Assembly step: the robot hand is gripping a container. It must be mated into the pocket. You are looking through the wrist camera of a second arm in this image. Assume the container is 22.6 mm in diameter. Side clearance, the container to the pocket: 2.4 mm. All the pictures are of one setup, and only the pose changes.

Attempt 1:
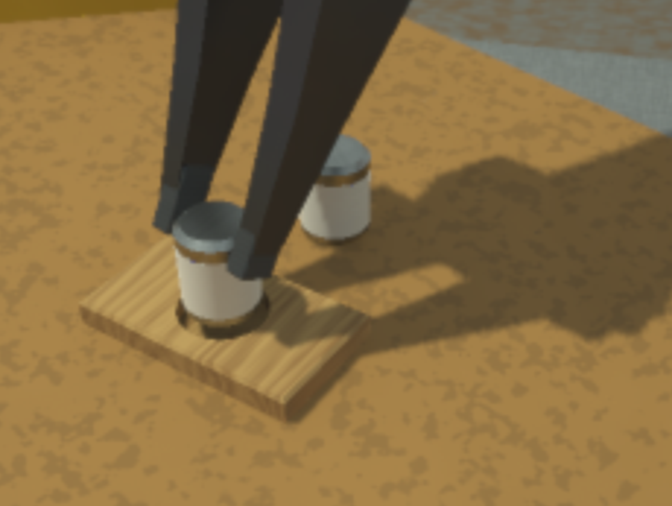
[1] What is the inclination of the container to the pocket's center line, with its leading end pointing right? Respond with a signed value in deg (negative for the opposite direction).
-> 0
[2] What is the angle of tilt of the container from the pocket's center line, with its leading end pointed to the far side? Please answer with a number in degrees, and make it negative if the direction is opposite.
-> 0
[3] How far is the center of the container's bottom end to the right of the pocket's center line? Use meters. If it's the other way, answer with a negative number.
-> 0.0000
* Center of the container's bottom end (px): (223, 305)
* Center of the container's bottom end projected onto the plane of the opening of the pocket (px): (223, 307)
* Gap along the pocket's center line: 0.0010 m

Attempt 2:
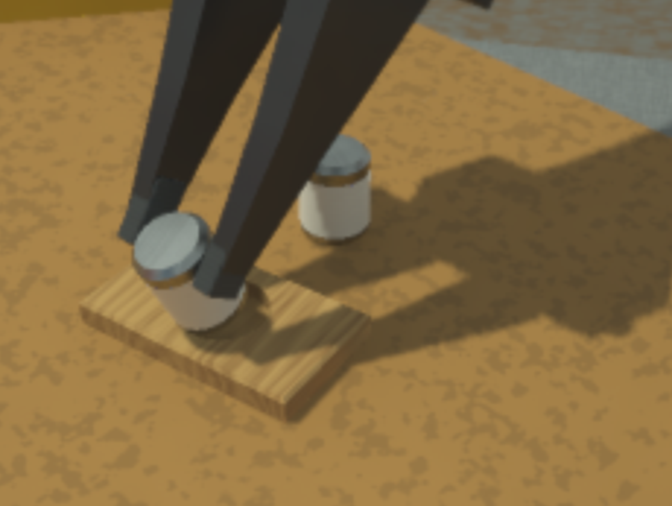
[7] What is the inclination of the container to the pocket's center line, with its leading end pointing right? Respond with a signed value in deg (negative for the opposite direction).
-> 20
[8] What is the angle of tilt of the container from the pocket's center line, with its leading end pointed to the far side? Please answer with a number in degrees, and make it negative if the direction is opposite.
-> 10
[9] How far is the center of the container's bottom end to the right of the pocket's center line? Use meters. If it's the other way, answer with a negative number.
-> -0.0028
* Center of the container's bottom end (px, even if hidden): (212, 304)
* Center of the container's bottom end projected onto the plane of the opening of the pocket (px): (214, 314)
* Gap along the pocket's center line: 0.0036 m

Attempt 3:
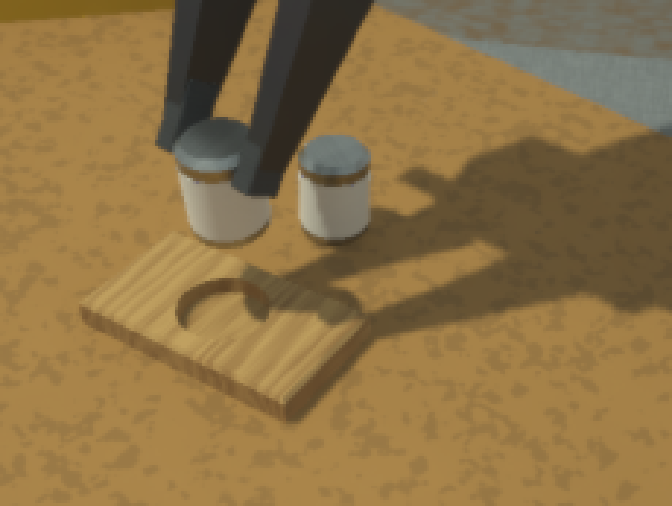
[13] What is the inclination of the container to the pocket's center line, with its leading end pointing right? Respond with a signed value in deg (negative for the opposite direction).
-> 4
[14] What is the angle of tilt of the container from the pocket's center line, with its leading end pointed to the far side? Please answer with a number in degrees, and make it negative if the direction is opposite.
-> 4
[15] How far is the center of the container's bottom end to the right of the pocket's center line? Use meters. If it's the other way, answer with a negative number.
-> 0.0047
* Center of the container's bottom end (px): (231, 226)
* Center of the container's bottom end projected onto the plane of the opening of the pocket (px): (237, 285)
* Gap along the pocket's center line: 0.0215 m

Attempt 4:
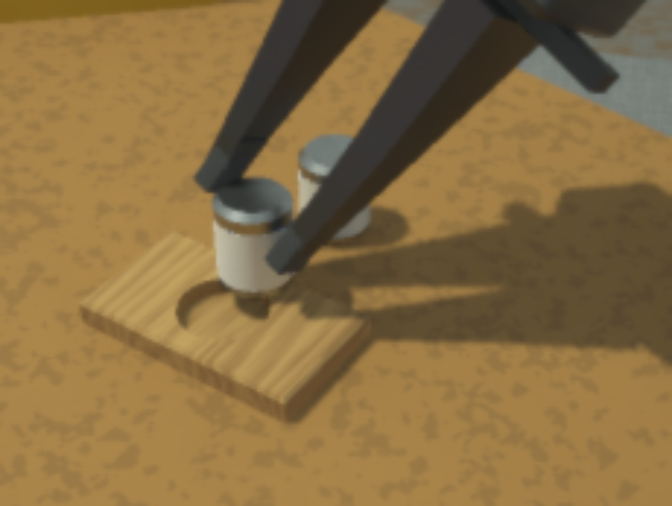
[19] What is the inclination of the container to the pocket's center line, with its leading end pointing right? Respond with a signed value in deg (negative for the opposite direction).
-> -1
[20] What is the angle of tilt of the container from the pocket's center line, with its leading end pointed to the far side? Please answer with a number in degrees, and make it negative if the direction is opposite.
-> -1
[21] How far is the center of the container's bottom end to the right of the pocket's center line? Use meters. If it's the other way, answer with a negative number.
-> 0.0104
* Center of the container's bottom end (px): (256, 279)
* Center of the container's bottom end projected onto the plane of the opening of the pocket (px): (256, 281)
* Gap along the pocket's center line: 0.0005 m
